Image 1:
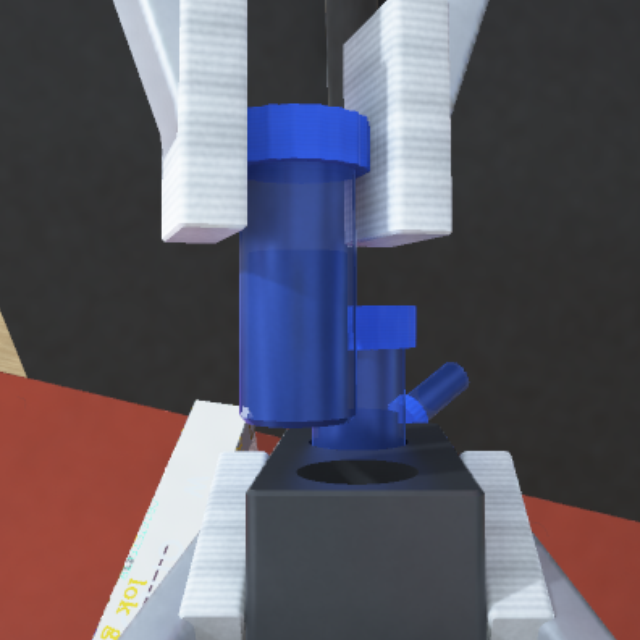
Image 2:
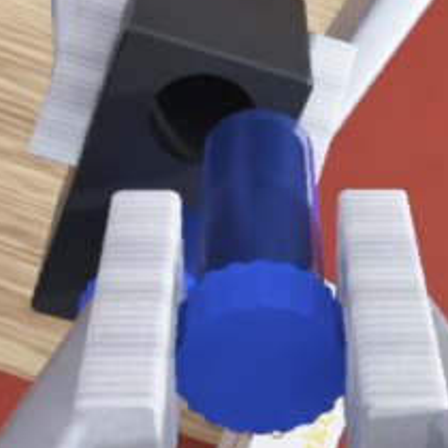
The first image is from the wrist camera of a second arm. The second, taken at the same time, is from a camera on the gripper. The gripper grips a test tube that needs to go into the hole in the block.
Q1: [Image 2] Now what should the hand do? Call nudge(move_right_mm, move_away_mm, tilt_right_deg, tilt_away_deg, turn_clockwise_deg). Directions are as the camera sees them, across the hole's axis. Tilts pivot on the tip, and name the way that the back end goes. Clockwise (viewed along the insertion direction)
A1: nudge(-9.3, 0.1, 0, 0, 0)

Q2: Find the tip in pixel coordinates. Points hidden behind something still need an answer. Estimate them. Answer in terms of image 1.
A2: (298, 420)

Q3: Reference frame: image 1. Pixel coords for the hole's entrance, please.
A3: (357, 471)

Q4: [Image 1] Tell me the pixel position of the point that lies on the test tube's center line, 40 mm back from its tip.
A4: (297, 157)

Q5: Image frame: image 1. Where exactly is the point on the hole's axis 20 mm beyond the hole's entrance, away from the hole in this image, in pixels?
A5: (356, 340)

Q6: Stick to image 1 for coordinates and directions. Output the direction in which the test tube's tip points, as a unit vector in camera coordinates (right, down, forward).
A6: [0.01, 1.00, -0.06]

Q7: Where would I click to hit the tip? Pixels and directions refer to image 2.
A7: (258, 150)

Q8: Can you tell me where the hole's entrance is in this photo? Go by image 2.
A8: (203, 120)

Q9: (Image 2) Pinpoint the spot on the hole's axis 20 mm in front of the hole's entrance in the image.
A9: (197, 196)

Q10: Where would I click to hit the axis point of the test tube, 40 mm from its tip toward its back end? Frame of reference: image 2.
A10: (260, 339)

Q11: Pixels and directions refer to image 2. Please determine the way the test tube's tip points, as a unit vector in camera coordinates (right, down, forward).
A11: [0.01, -0.44, 0.90]

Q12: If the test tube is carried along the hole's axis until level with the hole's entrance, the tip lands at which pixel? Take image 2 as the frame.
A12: (258, 121)

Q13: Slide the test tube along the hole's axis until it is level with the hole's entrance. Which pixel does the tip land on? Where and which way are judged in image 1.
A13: (298, 475)
